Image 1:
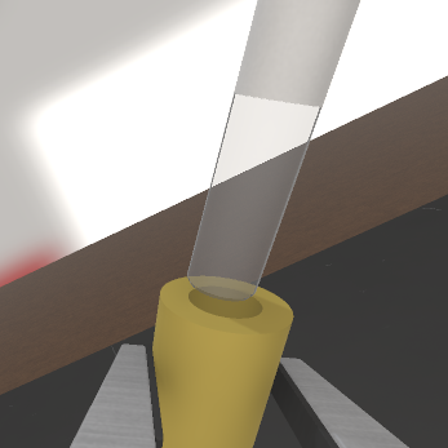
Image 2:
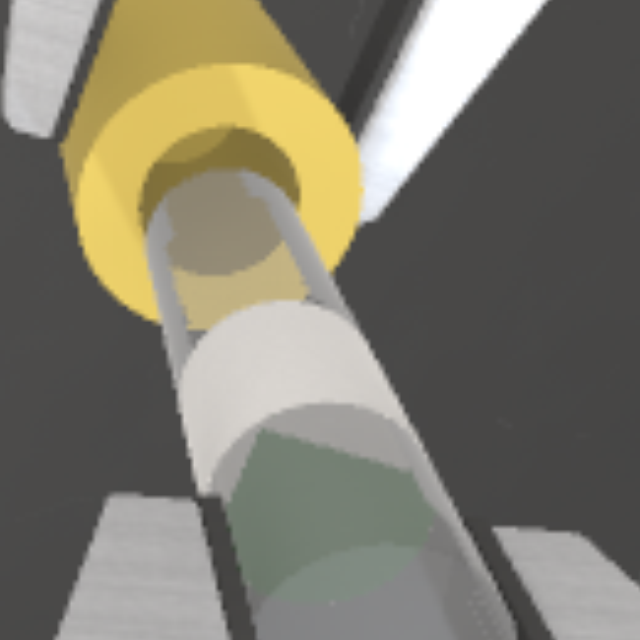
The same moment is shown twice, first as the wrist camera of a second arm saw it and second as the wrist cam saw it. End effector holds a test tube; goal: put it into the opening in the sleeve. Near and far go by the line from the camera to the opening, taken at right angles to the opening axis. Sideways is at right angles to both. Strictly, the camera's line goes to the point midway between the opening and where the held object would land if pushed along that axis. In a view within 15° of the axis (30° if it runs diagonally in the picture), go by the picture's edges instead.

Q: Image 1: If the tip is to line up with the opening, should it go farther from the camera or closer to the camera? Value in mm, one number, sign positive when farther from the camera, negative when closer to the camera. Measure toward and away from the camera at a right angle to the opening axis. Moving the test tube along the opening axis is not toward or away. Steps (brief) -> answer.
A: Image 1: tip at (219, 285), opening at (224, 301)
Image 2: tip at (221, 239), opening at (219, 202)
Let g be the gap along the axis, d the offset away from image 1's camera, and s the offset to the right in image 1
s ≈ -1.6 mm
In image 1 it looks 3.0 mm out along the axis: 0.91 g + 0.4 d = 3.0
In image 2 it looks -1.2 mm across the axis (right is positive): -0.85 d - 0.52 s = -1.2
Solving: g = 2.2 mm, d = 2.4 mm
=> -2.4
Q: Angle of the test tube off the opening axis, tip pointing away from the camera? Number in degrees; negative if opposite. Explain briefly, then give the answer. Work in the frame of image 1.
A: If it were straight, the test tube would be seen about 68° from end-on
It's seen about 66° from end-on
Its back end leans 68 - 66 = 2° closer to the camera, so its tip points farther from the camera
=> +2
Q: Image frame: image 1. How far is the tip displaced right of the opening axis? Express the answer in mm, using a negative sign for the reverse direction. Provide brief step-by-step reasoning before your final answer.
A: Tip at (219, 285), opening at (224, 301)
Gap along the axis ≈ 2.2 mm
Pushed straight in, it lands at (217, 295)
Its miss has a component of 7.9 px left
Scale that way ≈ 4.86 px/mm
Offset = 7.9 / 4.86 = 1.6 mm
=> -1.6
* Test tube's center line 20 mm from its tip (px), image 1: (248, 192)
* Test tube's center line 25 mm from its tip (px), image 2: (258, 338)
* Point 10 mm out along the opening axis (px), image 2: (236, 243)
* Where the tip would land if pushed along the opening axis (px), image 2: (217, 230)
